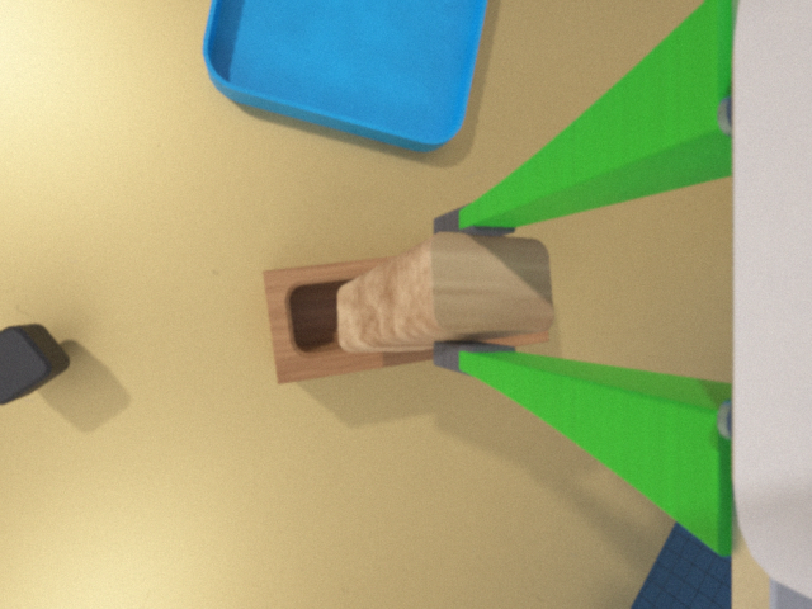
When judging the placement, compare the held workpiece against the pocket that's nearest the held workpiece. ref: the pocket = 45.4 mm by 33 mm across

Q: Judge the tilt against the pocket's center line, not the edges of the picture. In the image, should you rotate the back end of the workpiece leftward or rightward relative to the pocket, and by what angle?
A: Leftward, 10°
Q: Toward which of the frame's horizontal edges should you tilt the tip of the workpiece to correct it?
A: Toward the top edge
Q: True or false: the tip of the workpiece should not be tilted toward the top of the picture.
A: False
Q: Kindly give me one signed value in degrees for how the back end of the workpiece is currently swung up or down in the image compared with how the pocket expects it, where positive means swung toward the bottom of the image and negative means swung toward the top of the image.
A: -9°
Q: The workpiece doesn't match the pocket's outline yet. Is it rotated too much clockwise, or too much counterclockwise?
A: It's rotated too much clockwise.
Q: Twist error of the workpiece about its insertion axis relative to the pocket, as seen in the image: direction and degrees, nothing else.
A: clockwise 7°
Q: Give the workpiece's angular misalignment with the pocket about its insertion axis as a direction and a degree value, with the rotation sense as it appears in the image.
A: clockwise 7 deg
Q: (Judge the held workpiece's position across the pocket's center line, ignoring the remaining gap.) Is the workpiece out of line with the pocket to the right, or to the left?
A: right
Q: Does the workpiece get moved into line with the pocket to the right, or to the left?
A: left
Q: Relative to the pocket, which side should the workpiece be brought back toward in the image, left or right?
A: Left
